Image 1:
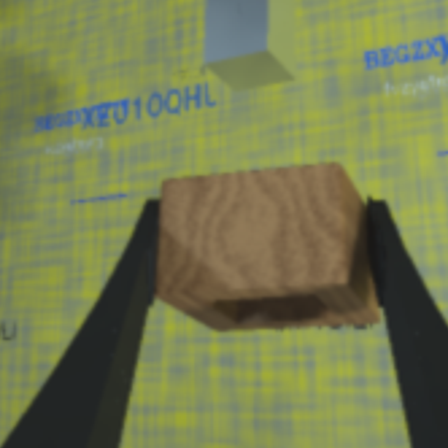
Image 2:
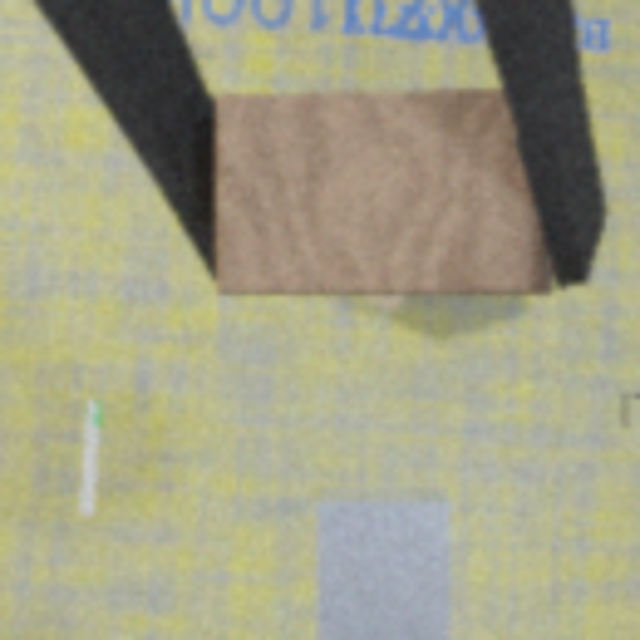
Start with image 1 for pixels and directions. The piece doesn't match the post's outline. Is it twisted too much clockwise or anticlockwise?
clockwise
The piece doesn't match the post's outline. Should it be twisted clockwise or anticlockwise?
anticlockwise
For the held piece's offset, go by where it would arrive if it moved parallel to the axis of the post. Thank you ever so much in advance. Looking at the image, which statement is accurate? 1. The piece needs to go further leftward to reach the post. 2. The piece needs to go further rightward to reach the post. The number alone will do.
1
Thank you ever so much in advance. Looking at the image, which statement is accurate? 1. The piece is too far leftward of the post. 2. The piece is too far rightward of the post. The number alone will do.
2
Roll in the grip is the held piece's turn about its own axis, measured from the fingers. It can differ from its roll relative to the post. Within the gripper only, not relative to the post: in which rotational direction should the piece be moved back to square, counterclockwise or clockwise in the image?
Clockwise
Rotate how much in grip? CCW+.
-17°
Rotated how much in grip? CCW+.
+17°
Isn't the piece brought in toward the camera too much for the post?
No
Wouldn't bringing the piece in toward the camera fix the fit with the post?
Yes
